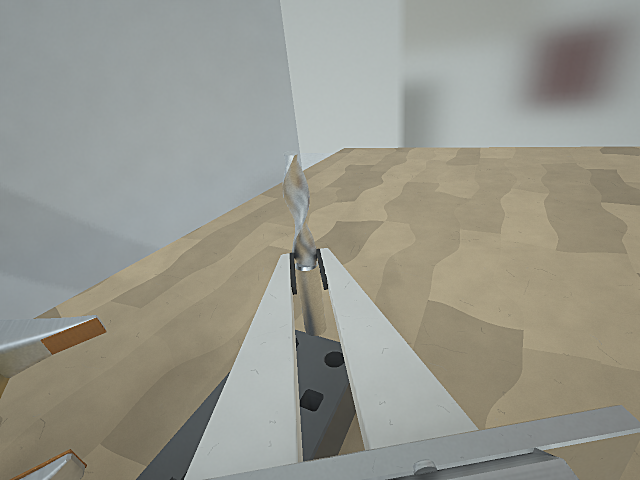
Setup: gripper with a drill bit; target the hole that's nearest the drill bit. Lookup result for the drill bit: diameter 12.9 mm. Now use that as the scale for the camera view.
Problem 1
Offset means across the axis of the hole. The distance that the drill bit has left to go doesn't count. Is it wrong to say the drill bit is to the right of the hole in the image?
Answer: Yes

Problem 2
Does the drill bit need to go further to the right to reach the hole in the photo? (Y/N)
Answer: Y
